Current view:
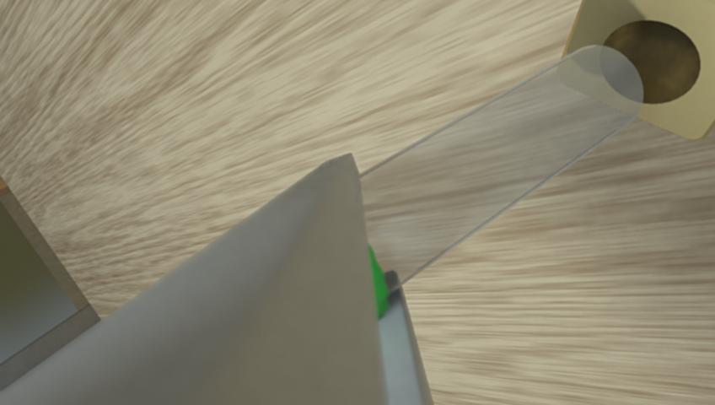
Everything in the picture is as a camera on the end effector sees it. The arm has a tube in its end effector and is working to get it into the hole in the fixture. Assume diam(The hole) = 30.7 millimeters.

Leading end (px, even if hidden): [601, 88]
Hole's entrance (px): [647, 64]
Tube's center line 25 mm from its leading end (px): [552, 119]
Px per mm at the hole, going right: 3.2
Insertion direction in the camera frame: [0.61, -0.64, 0.47]
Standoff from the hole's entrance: 17 mm
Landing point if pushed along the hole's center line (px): [622, 59]
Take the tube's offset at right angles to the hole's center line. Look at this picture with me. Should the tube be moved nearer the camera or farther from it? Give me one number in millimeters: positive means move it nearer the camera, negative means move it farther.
+3 mm
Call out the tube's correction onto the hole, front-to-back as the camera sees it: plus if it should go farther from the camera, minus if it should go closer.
-3 mm
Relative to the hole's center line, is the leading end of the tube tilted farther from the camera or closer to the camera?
Farther
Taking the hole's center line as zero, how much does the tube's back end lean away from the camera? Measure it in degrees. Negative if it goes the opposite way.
-2
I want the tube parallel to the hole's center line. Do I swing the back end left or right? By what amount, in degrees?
14° right
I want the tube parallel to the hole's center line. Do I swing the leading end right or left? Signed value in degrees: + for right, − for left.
-14
